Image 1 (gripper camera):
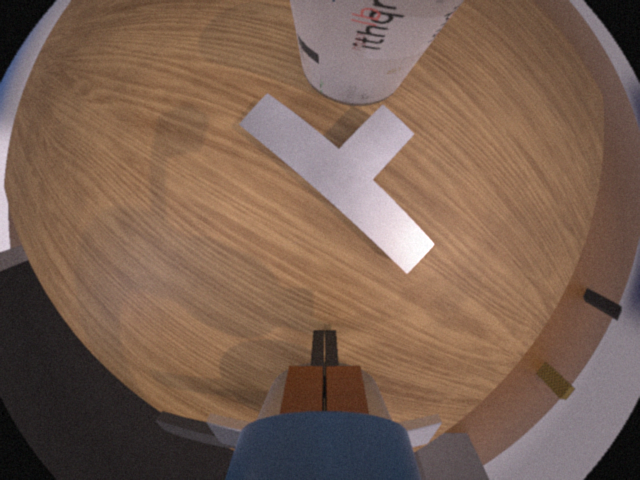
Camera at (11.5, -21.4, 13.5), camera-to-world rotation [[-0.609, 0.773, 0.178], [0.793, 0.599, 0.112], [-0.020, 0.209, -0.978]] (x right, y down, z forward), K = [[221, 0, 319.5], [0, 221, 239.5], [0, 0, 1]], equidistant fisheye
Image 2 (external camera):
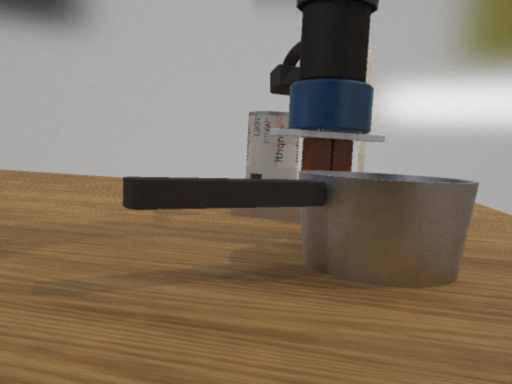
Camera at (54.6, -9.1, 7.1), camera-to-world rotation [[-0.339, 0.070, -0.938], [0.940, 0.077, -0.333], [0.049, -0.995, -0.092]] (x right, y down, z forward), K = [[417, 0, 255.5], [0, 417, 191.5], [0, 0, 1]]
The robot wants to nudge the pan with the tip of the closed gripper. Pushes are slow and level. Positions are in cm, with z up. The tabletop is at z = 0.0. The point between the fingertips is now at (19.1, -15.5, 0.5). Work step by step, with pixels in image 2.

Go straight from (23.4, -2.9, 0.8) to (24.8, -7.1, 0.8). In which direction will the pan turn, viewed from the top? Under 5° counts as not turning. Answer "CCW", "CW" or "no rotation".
Center of mass: (370, 229)
Path: (497, 260) to (430, 257)
Looking along the push, its line passes 0.1 cm right of the center of mass.
That leaves almost no lever to turn it.
Answer: no rotation
